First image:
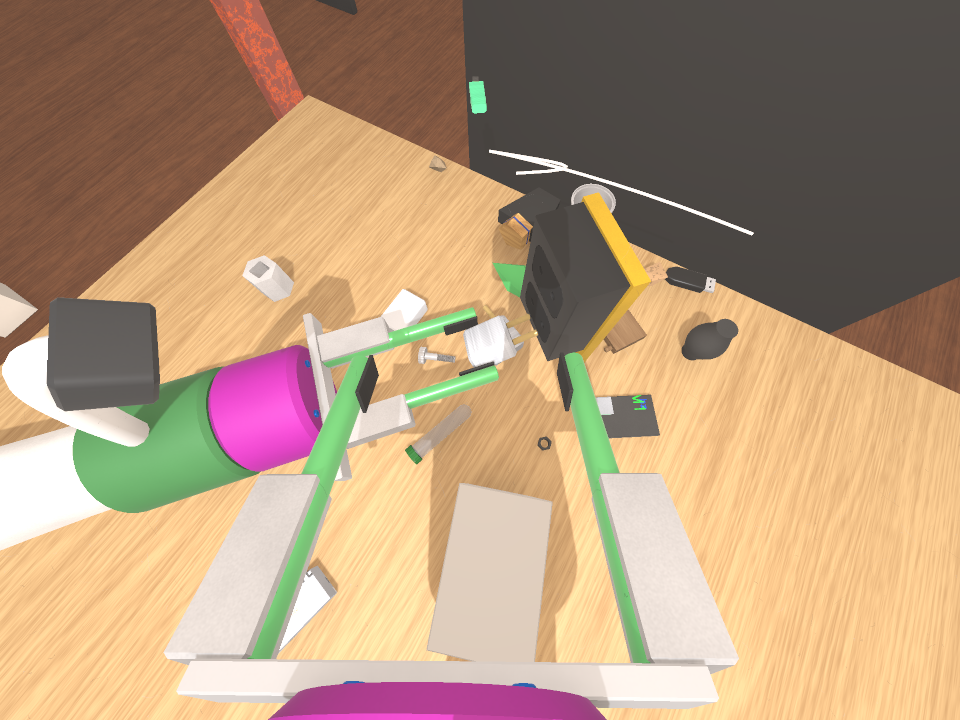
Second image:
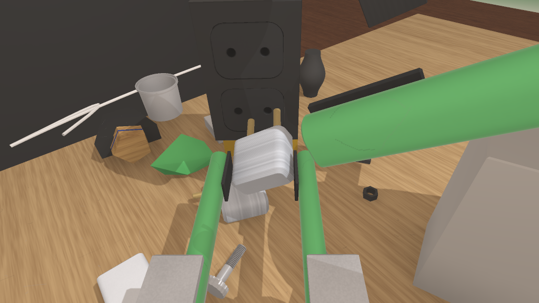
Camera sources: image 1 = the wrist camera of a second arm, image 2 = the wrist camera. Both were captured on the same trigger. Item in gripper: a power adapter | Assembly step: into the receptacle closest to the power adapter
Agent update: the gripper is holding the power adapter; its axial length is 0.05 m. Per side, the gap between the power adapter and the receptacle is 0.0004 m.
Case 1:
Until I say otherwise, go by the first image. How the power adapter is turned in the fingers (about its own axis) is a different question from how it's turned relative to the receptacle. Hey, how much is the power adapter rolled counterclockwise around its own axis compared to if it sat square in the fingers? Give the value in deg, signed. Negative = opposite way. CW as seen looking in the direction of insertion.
28
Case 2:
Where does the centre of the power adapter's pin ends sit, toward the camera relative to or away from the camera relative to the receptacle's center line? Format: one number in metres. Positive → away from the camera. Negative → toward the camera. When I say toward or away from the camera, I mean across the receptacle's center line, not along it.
-0.0032
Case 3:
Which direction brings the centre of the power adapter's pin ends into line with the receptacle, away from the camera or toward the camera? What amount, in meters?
Away, 0.0032 m
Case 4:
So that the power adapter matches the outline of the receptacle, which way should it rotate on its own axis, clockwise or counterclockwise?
Clockwise
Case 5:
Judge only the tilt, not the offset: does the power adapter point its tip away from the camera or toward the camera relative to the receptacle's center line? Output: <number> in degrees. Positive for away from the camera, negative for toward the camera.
-14
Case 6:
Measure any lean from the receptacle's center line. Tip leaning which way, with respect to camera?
Toward the camera.
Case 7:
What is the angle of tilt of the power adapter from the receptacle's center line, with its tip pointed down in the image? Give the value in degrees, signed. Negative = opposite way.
-6
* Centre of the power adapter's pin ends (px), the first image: (533, 323)
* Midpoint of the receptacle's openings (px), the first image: (537, 312)
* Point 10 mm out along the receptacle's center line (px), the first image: (523, 317)
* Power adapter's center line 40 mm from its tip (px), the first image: (481, 346)
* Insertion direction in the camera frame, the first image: [0.95, -0.30, 0.10]
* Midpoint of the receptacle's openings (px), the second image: (252, 111)
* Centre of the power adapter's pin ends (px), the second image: (263, 115)
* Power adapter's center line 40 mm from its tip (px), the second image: (262, 169)
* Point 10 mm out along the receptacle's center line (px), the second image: (251, 119)
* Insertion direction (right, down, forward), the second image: [0.01, -0.66, 0.75]
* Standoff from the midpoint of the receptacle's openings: 0.0057 m
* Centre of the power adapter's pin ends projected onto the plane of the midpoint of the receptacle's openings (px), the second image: (264, 110)
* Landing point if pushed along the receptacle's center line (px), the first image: (541, 321)
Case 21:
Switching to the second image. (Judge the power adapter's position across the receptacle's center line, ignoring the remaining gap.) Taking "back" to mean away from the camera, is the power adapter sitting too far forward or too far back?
too far forward
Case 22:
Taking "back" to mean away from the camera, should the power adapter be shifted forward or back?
back
